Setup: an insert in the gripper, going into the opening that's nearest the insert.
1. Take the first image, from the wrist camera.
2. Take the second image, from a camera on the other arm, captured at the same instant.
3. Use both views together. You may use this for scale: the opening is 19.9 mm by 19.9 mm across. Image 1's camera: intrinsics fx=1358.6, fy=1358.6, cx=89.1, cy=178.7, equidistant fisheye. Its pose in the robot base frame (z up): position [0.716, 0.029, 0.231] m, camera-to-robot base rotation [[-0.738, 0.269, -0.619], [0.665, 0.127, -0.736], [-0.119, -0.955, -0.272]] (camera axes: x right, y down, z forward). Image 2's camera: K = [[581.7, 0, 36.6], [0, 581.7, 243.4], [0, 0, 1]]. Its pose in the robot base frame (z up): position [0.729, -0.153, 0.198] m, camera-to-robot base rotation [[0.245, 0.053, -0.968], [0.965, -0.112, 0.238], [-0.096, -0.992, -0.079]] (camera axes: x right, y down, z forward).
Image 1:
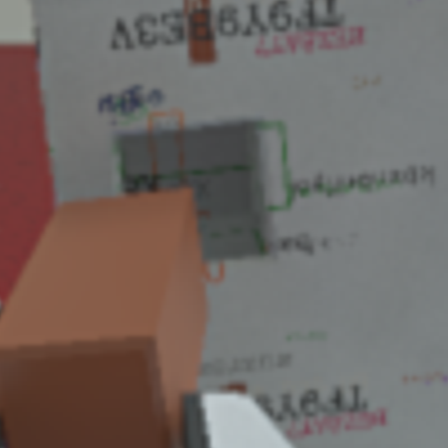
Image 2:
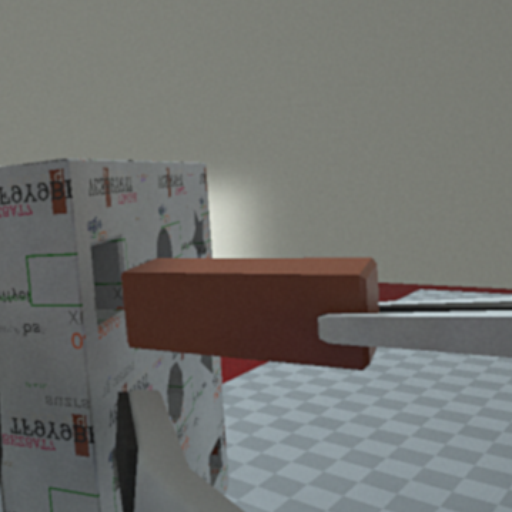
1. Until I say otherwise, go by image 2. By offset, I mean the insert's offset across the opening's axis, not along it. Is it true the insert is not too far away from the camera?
Yes

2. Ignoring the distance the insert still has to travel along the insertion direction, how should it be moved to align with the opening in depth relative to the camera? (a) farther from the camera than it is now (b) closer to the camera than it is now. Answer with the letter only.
a

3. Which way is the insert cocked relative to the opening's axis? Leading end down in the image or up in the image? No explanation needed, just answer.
Up

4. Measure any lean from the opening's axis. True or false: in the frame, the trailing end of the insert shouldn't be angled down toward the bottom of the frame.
True

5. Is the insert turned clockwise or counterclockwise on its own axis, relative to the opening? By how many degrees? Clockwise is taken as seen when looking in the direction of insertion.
Counterclockwise, 2.0 deg

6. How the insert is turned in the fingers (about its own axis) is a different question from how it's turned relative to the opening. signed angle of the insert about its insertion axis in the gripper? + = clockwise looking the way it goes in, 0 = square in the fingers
-10.3°

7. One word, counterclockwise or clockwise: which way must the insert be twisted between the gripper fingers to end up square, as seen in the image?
clockwise

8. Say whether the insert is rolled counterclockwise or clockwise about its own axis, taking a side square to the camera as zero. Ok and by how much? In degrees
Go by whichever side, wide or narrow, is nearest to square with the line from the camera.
Counterclockwise, 14.6 deg

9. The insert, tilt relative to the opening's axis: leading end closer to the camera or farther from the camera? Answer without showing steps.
Farther

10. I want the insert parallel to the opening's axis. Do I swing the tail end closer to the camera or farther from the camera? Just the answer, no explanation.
Farther
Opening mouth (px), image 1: (193, 199)
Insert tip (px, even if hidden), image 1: (136, 254)
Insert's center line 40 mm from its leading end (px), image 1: (92, 387)
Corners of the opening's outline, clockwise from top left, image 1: (114, 138), (258, 122), (270, 258), (130, 273)
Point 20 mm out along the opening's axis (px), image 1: (203, 245)
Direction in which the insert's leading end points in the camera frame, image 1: [0.15, -0.30, 0.94]
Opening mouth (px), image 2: (110, 280)
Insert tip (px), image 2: (139, 300)
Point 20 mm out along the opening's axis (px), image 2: (188, 279)
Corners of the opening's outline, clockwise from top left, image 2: (92, 246), (120, 237), (126, 309), (99, 327)
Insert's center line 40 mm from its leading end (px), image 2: (324, 309)
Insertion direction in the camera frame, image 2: [-0.87, 0.05, 0.48]
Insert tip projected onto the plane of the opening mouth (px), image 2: (99, 300)
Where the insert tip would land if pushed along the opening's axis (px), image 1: (134, 230)
